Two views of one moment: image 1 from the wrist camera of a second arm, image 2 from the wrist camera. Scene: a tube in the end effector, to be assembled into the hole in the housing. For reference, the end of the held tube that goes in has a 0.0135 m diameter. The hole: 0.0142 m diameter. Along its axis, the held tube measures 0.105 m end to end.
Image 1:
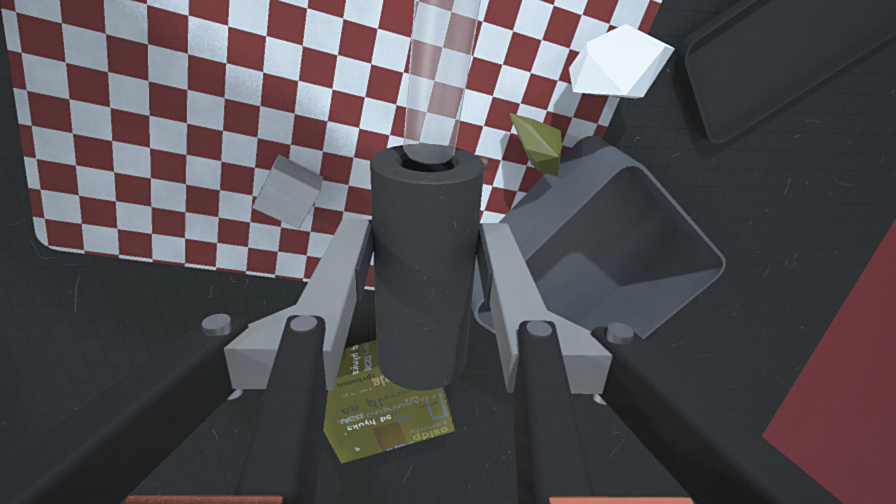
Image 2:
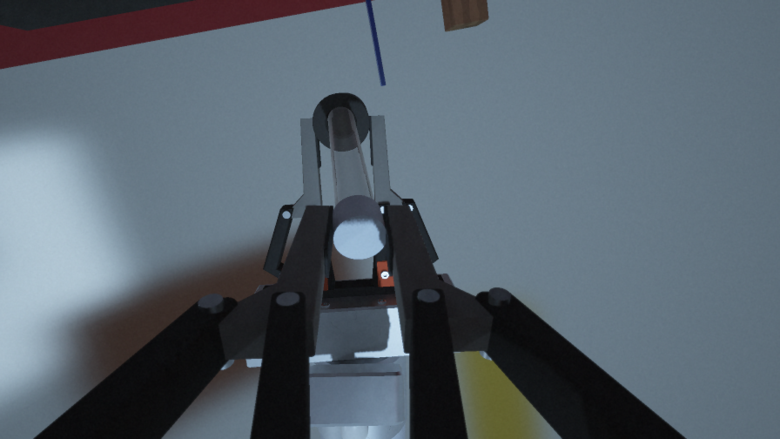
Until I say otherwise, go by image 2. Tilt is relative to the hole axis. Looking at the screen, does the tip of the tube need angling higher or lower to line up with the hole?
Lower
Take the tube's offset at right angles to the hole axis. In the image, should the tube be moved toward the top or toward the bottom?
Bottom
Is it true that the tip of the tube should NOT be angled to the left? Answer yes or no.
yes
